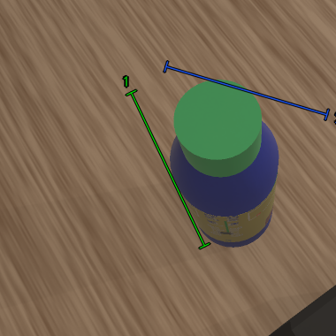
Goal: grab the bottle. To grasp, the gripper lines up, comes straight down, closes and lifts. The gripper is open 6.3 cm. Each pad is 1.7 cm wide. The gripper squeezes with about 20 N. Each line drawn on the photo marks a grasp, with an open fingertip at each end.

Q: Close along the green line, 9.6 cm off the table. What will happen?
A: It slips out as the fingers close.
